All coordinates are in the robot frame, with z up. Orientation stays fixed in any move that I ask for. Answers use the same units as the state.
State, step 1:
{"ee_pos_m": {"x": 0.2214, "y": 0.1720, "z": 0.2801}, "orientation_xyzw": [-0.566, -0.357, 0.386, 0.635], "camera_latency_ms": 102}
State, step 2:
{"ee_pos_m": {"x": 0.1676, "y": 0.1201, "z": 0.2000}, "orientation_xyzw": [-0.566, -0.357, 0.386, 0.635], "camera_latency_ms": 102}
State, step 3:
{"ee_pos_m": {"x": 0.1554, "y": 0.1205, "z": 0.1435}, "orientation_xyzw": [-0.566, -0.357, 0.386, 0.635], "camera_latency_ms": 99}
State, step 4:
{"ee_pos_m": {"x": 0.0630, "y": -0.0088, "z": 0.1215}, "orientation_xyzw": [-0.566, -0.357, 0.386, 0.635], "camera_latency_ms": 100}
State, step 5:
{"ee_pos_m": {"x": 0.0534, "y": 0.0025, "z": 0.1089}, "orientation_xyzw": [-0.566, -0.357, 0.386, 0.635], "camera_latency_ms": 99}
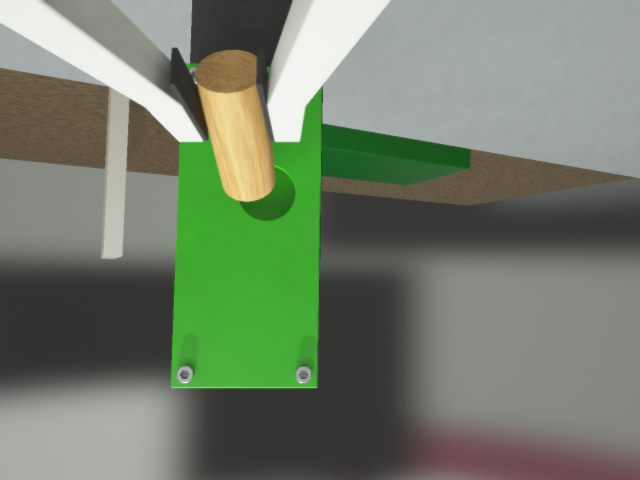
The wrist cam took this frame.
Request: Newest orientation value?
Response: [-0.566, -0.357, 0.386, 0.635]

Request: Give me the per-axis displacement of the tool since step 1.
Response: {"x": -0.1680, "y": -0.1695, "z": -0.1712}
